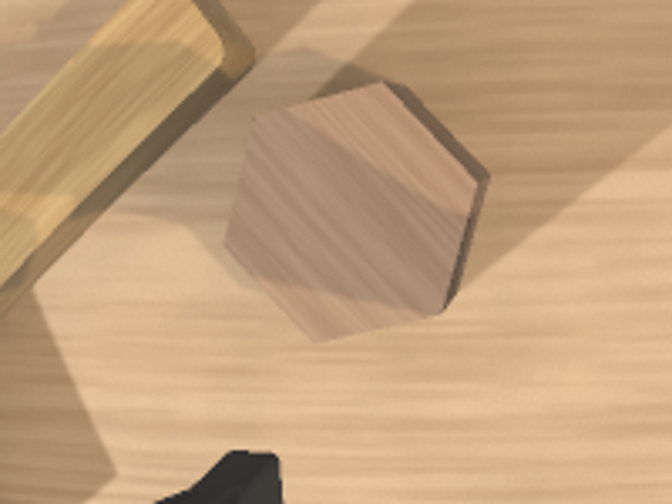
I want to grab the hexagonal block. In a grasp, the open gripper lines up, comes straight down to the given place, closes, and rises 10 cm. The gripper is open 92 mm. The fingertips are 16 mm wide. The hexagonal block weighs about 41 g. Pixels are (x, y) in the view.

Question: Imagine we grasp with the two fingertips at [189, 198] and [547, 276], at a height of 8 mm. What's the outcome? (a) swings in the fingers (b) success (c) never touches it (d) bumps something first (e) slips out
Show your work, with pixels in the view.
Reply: Way in: clear.
The fingers overlap it by 21 mm from their tips.
Width at the pads: 53 mm
Once gripped, the pads press on it head-on.
Weight: about 41 g
Center of mass: [360, 209], 8 mm horizontally from the middle of where it's gripped
The pads can hold that.
Answer: b
